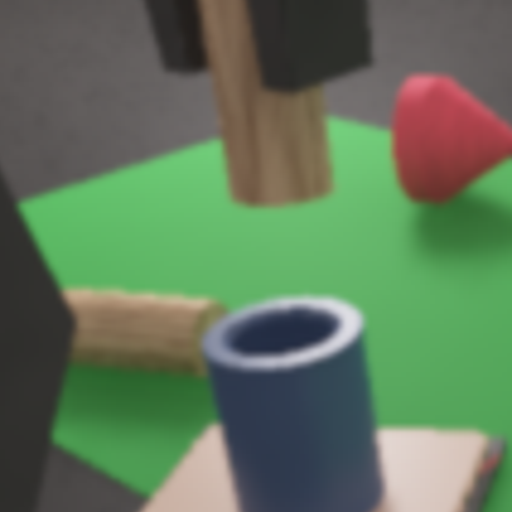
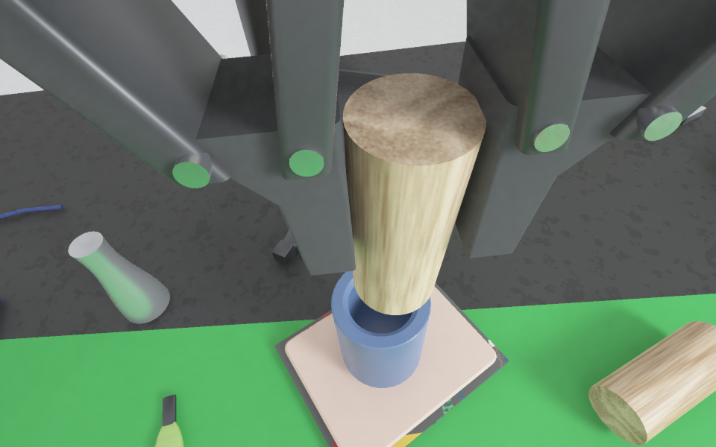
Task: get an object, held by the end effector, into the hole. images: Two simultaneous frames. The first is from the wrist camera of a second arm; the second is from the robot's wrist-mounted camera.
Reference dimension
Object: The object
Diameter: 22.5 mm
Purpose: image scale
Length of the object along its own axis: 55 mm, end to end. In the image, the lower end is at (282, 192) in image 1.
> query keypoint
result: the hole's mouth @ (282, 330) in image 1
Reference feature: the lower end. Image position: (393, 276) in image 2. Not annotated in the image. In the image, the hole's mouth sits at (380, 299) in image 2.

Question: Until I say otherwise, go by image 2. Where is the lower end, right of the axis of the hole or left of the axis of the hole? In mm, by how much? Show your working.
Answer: Lower end at (393, 276), hole at (380, 299)
Gap along the axis ≈ 29.1 mm
Pushed straight in, it lands at (391, 321)
Its miss has a component of 11.3 px right
Scale that way ≈ 2.9 px/mm
Offset = 11.3 / 2.9 = 3.9 mm
Answer: 3.9 mm right
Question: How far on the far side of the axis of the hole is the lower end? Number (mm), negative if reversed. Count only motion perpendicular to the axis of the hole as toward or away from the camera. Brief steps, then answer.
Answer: Image 2: lower end at (393, 276), hole at (380, 299)
Image 1: lower end at (282, 192), hole at (282, 330)
Let g be the gap along the axis, d the offset away from image 2's camera, and s the offset to the right in image 2
s ≈ 3.9 mm
In image 2 it looks 6.4 mm out along the axis: 0.46 g + 0.89 d - 0.03 s = 6.4
In image 1 it looks 29.5 mm out along the axis: 0.91 g - 0.19 d + 0.37 s = 29.5
Solving: g = 29.2 mm, d = -7.8 mm
Answer: -7.8
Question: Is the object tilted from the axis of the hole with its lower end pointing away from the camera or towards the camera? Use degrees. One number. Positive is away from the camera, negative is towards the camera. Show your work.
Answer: Lower end at (393, 276)
50 mm back along its center line: (410, 140)
If it were straight, that would be at (399, 129)
The difference has a component of 11.0 px towards the camera
At about 3.63 px/mm, that's 11.0 / 3.63 = 3.0 mm
Its top leans asin(3.0 / 50) = 3° that way, so its lower end points away from the camera
Answer: 3
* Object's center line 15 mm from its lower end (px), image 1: (273, 123)
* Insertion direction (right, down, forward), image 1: [0.06, 0.88, 0.47]
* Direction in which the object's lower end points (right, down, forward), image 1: [0.04, 0.91, 0.41]
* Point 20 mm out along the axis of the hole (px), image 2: (380, 269)
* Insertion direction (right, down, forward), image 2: [0.05, 0.63, 0.78]
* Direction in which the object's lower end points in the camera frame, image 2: [0.02, 0.58, 0.81]
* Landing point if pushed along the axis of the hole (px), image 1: (303, 314)
